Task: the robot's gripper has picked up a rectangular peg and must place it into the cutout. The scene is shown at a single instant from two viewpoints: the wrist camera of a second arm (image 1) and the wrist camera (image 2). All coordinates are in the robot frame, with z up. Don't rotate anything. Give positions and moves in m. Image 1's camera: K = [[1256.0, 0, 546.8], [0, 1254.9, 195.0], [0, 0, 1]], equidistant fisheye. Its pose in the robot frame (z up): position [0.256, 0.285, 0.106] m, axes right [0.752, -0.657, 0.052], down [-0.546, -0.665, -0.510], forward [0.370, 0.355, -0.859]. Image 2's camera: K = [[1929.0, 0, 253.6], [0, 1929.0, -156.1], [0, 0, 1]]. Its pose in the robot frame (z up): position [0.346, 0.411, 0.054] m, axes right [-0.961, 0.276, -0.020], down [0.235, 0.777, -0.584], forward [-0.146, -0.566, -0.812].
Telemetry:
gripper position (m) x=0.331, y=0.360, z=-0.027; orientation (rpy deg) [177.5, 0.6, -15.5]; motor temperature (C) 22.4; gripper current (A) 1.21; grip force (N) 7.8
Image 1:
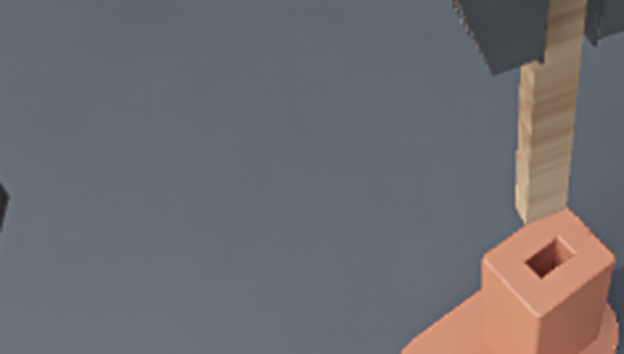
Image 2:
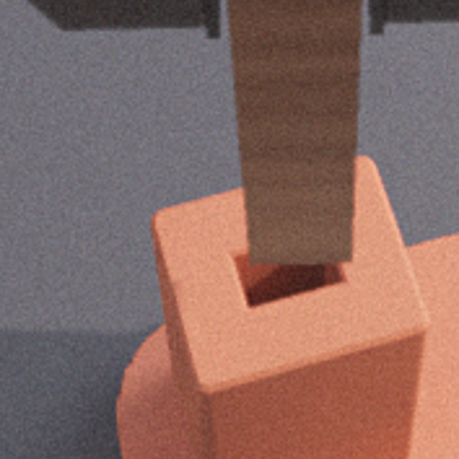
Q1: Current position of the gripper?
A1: x=0.331, y=0.360, z=-0.027
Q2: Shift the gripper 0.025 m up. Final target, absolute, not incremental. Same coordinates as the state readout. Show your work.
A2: Now at x=0.331, y=0.360, z=-0.027
Move by x=0.000, y=0.000, z=0.025
x: 0.331 + 0.000 = 0.331
y: 0.360 + 0.000 = 0.360
z: -0.027 + 0.025 = -0.002
Answer: x=0.331, y=0.360, z=-0.002
